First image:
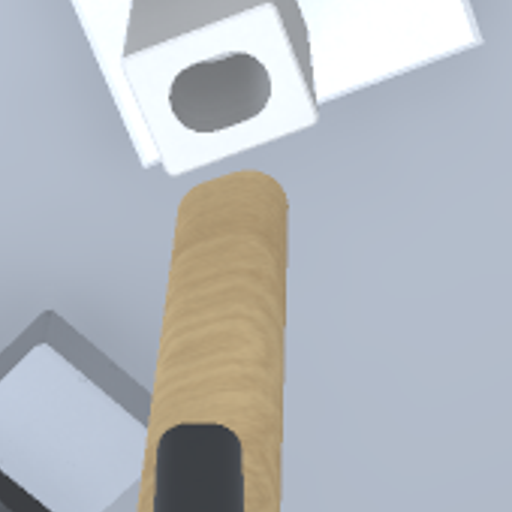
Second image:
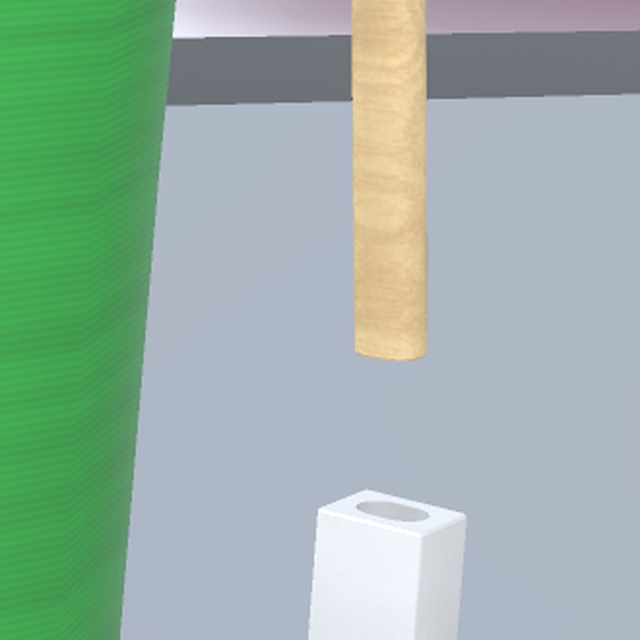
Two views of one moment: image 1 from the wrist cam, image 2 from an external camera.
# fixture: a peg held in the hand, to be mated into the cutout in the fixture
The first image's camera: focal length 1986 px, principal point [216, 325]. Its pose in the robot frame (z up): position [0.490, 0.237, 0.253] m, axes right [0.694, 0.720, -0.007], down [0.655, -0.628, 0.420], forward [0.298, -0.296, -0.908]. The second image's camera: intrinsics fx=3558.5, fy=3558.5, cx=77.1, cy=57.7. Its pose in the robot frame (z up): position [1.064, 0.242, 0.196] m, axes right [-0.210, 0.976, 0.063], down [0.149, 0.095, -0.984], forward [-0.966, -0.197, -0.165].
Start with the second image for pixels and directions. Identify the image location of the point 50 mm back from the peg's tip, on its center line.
[388, 27]

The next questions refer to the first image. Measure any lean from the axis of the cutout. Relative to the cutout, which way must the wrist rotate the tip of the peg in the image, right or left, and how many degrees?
Left, 2.0 degrees

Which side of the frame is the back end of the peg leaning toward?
Left

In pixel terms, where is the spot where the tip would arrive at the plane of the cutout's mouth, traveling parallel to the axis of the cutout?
[232, 126]

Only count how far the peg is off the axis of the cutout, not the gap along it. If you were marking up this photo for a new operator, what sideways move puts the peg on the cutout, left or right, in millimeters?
Left, 1.4 mm

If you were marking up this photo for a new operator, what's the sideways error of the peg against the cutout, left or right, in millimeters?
Right, 1.4 mm

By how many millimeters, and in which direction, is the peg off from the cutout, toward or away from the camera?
3.9 mm away from the camera

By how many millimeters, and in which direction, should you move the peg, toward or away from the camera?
3.9 mm toward the camera

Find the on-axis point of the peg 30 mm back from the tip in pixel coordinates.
[220, 359]

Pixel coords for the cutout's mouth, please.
[220, 92]

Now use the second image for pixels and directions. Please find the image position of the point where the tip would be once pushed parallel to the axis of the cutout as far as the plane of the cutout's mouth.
[378, 516]

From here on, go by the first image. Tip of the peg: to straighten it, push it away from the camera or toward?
Away

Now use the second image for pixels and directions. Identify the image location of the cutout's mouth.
[392, 511]

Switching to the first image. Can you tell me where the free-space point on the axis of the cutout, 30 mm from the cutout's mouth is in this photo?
[218, 188]

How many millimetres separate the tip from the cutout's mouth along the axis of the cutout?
25.4 mm

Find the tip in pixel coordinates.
[232, 209]

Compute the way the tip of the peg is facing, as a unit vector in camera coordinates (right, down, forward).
[0.04, -0.49, 0.87]

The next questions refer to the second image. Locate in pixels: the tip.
[391, 354]

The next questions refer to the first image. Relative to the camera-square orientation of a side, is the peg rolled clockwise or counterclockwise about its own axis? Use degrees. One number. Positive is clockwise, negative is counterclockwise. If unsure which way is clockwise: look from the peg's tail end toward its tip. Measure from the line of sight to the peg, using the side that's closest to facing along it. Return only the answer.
-25.2

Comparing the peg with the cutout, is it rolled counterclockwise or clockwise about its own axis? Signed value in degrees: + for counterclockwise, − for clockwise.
-0.3

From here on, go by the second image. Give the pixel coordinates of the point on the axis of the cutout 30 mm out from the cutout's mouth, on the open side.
[408, 320]
